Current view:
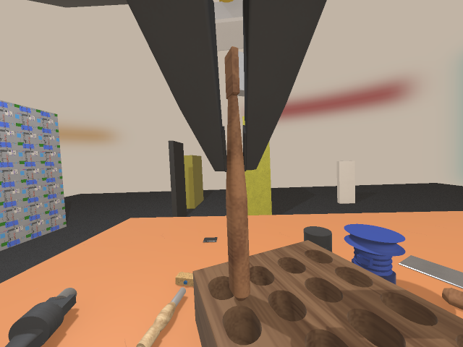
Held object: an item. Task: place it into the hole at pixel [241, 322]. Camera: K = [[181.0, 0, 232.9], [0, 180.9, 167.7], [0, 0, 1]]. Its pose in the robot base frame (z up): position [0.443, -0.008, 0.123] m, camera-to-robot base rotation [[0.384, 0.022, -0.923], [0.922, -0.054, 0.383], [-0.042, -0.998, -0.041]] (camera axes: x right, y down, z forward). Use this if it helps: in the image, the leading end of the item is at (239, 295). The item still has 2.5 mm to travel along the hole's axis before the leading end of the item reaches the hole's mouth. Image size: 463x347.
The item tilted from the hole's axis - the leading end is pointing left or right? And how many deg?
left, 0.3°
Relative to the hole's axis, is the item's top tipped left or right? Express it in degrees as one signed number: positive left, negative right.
-0.3
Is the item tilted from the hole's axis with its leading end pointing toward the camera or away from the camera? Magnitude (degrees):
0.0°
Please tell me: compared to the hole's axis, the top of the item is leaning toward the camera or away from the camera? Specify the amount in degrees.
0.0°
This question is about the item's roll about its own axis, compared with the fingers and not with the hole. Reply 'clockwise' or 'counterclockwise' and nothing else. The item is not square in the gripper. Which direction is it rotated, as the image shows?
counterclockwise
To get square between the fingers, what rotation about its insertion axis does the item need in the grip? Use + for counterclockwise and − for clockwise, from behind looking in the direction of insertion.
-23.1°
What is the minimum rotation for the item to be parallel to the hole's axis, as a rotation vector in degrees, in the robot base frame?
[0, 0, 0]
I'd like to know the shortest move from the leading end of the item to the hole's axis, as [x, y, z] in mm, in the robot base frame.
[14.9, -6.0, 0.0]
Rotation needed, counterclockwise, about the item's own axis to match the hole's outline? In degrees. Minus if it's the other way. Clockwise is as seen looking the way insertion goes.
0.0
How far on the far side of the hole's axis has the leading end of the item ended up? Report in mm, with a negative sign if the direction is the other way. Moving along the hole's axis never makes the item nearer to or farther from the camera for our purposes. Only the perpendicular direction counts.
16.0
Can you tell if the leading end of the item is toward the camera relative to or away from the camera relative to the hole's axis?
away
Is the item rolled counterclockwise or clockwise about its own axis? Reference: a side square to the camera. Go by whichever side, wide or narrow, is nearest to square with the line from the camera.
counterclockwise
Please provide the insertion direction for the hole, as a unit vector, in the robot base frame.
[0.00, 0.00, -1.00]
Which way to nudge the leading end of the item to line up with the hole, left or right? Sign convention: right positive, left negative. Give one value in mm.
0.3
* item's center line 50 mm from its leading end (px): (236, 213)
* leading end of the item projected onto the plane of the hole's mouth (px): (240, 299)
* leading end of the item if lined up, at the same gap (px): (241, 318)
